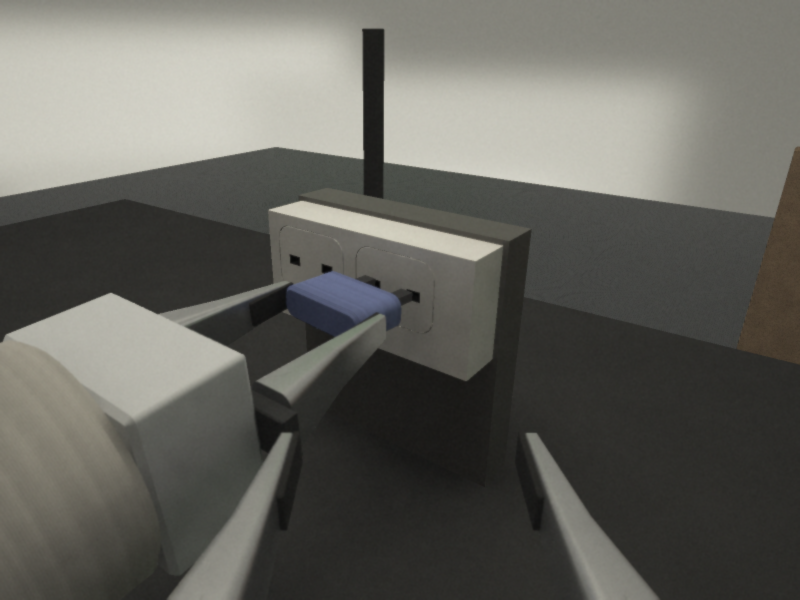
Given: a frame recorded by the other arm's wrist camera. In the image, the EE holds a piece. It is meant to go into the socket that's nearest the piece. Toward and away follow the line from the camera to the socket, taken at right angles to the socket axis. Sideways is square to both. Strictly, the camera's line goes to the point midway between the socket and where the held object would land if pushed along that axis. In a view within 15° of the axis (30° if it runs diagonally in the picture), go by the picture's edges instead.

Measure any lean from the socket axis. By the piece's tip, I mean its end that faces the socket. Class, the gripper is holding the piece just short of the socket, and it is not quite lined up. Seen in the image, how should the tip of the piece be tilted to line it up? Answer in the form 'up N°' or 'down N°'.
up 3°
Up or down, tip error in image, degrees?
Down 3°
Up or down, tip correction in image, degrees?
Up 3°
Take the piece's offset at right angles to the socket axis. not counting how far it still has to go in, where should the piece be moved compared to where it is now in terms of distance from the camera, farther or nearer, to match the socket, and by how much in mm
farther, 2 mm
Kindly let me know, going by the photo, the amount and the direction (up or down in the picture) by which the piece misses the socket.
Up, 2 mm
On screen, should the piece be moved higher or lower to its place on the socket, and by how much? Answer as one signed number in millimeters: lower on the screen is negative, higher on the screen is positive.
-2 mm
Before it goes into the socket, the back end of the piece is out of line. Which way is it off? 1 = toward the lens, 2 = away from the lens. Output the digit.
2
